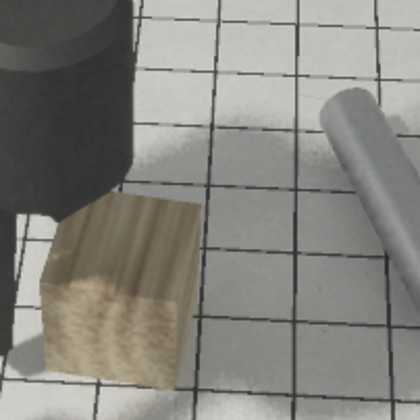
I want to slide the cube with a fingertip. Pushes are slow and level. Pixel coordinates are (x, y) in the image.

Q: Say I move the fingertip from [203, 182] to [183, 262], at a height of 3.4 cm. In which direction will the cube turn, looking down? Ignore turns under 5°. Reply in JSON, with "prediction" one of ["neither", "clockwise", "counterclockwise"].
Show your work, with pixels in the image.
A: In the image, it goes mostly down.
The center of mass is at [122, 288]. Projected to the push's height, it's at [122, 271].
The push's line passes right of the center of mass.
Pushing down, right of the center of mass, turns it clockwise.
Answer: {"prediction": "clockwise"}
